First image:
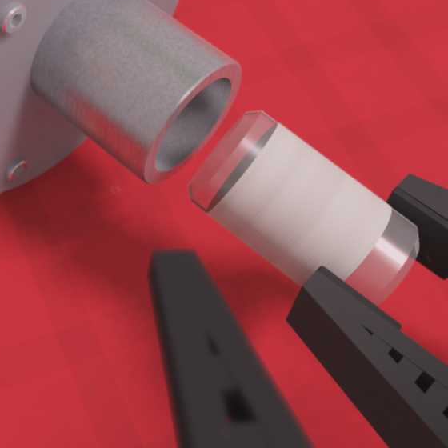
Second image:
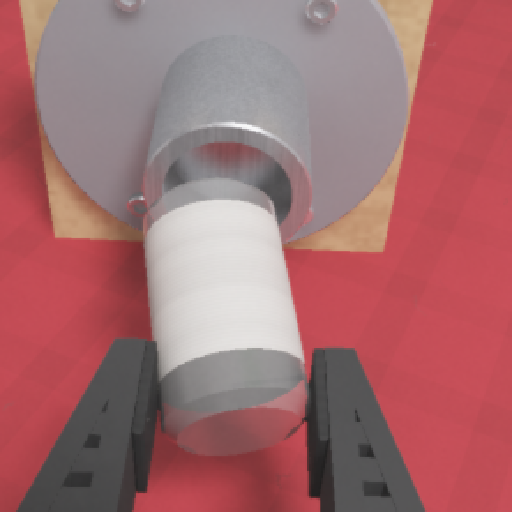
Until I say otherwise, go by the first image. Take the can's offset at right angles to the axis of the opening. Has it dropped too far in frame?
Yes
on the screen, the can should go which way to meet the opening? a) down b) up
b
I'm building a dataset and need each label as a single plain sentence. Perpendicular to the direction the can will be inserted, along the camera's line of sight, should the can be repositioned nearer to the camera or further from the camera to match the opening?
It should be repositioned further from the camera.
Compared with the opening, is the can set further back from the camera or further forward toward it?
Further forward
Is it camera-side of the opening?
Yes.
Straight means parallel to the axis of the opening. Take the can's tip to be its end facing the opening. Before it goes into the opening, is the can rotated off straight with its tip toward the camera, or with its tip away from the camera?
It's rotated with its tip toward the camera.
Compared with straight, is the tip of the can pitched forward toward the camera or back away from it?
The tip is pitched forward toward the camera.
